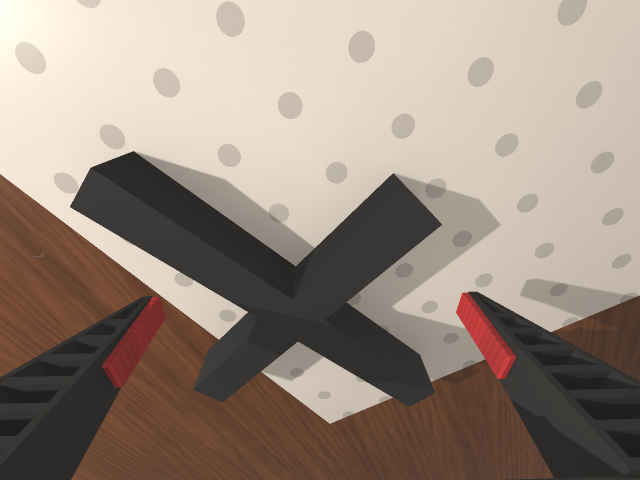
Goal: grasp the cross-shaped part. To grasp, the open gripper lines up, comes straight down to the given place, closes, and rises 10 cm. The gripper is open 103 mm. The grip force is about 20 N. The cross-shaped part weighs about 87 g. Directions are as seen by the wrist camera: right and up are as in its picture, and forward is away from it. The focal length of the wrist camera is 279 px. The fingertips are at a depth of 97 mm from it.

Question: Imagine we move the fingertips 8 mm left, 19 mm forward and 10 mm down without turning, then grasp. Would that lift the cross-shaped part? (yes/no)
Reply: yes

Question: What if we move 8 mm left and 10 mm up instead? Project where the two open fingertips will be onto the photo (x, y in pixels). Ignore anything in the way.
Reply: [138, 277] and [434, 273]

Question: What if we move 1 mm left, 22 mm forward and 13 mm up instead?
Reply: [190, 264] and [430, 261]

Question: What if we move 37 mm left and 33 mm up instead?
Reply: [57, 209] and [355, 207]

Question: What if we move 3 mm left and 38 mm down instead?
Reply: [155, 417] and [450, 410]

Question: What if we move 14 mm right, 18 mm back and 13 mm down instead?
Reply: [178, 366] and [536, 359]
